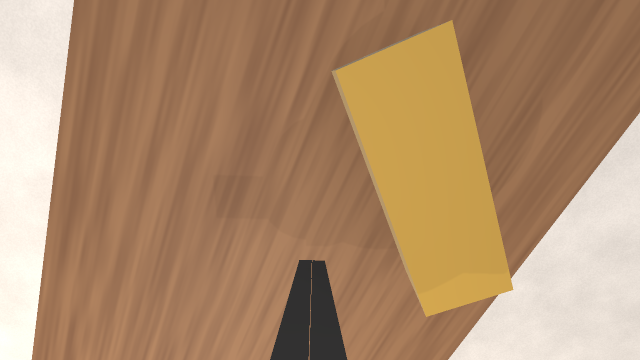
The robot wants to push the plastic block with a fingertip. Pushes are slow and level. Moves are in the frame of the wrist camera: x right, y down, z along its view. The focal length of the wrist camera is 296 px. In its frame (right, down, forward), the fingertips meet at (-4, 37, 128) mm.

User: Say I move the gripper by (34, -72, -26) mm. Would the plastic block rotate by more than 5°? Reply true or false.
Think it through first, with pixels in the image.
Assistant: The push goes from (311, 265) to (409, 76).
In the image, it goes mostly up.
The center of mass is at (422, 180).
The push's line passes left of the center of mass.
Pushing up, left of the center of mass, turns it clockwise.
Answer: true

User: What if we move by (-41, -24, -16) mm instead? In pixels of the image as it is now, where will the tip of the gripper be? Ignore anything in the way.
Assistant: (202, 214)

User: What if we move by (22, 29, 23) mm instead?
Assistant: (357, 310)

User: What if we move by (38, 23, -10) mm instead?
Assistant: (405, 331)
